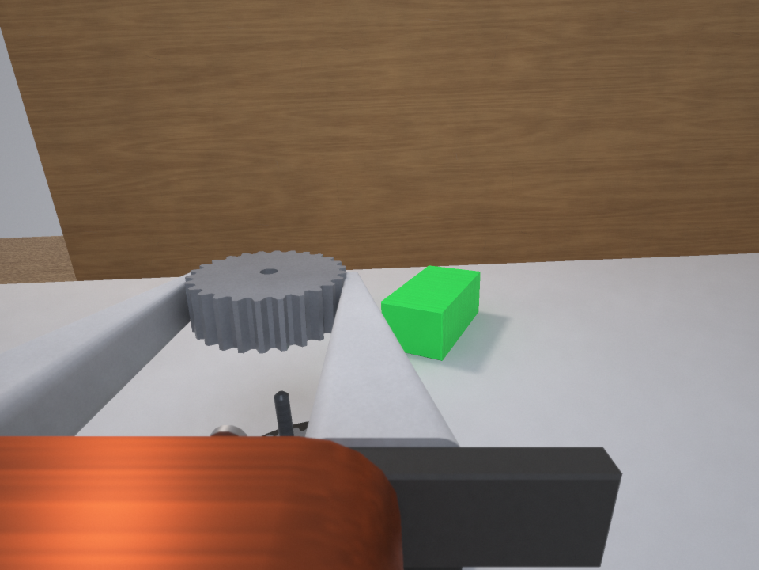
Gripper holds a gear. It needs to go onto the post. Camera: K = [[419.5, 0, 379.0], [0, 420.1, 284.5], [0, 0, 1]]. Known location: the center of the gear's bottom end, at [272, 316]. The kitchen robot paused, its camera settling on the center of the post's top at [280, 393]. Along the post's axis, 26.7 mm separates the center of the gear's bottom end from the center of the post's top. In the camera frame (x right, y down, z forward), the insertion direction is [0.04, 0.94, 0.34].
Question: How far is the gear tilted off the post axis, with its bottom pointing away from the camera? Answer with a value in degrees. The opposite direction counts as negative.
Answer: +1.1

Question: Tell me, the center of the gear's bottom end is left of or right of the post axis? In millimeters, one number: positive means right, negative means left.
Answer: +1

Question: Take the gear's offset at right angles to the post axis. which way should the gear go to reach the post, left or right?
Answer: left

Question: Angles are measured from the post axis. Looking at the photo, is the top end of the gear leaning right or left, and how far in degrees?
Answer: Right, 2.6°

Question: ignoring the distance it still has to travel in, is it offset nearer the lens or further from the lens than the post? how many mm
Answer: further from the lens, 6 mm

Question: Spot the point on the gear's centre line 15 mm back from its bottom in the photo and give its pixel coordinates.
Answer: [269, 274]

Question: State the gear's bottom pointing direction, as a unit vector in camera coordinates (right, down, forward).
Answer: [-0.01, 0.94, 0.35]

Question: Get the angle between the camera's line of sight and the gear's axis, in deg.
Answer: 66.0 deg

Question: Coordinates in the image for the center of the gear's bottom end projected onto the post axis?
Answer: [271, 323]

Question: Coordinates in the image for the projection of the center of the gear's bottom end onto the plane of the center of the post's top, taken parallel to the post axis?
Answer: [282, 384]

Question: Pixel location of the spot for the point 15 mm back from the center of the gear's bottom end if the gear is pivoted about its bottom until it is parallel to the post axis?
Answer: [266, 274]
